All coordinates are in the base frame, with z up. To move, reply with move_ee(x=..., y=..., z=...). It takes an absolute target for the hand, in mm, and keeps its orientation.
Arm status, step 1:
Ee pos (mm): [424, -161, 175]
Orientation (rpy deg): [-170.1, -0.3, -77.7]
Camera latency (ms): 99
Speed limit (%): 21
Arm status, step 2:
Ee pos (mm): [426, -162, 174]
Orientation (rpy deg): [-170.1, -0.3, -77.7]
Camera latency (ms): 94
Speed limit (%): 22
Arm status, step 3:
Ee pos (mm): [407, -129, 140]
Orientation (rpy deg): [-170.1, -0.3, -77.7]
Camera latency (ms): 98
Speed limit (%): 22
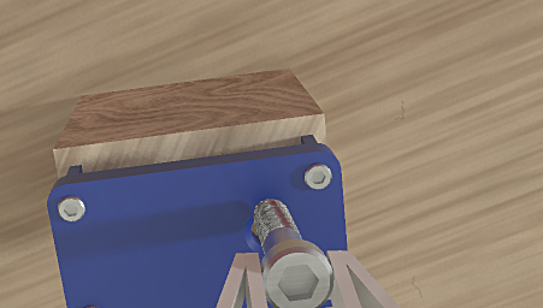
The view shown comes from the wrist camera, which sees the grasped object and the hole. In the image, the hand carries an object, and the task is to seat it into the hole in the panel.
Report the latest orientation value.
[-170.1, -0.3, -77.7]
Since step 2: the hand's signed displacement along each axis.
[-19, 33, -34]
